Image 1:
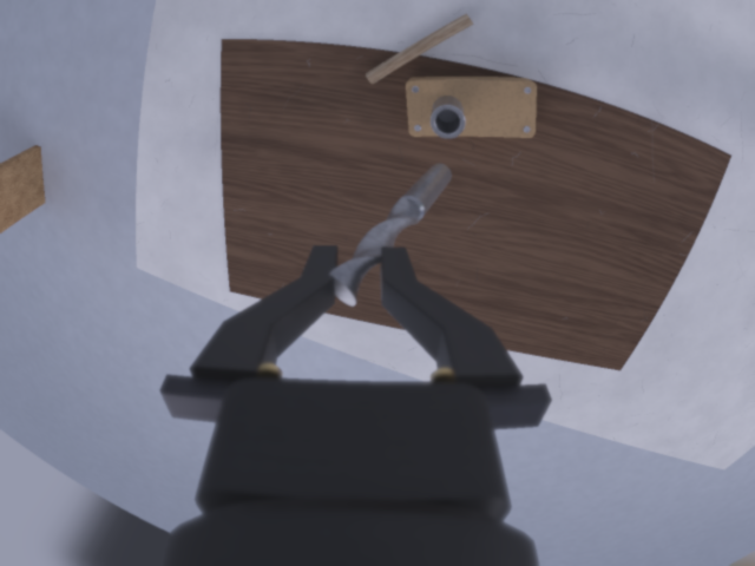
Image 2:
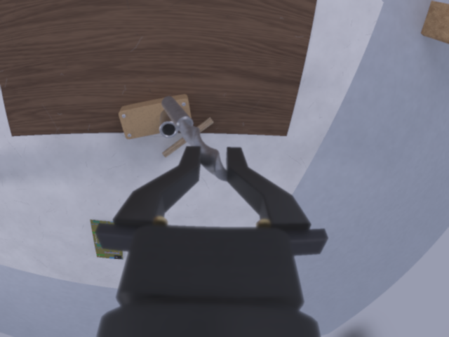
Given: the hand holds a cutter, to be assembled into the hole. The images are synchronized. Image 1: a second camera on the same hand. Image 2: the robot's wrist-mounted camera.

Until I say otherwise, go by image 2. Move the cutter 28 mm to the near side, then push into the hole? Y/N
No. That move goes the wrong way. Tilt the cutter's back end 13.6° left, pivoting on its leading end. Shift the cutter 28 mm to the far side. Then guide it straight in.
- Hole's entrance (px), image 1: [447, 122]
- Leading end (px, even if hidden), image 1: [440, 174]
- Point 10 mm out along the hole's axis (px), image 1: [447, 126]
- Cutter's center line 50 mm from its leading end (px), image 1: [410, 208]
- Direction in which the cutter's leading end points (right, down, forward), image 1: [0.42, -0.51, 0.75]
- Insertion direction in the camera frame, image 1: [0.19, -0.56, 0.81]
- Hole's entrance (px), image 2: [168, 130]
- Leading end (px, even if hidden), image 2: [167, 102]
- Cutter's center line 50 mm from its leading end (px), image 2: [184, 124]
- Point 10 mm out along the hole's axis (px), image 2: [168, 134]
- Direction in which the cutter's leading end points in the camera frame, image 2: [-0.39, -0.53, 0.75]
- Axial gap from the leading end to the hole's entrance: 1 mm
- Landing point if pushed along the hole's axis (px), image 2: [167, 101]
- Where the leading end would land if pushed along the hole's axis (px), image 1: [440, 173]

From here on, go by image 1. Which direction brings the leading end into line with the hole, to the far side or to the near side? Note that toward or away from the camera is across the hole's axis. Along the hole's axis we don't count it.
Near side

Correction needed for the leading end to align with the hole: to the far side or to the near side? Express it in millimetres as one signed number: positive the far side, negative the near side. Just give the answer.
-28
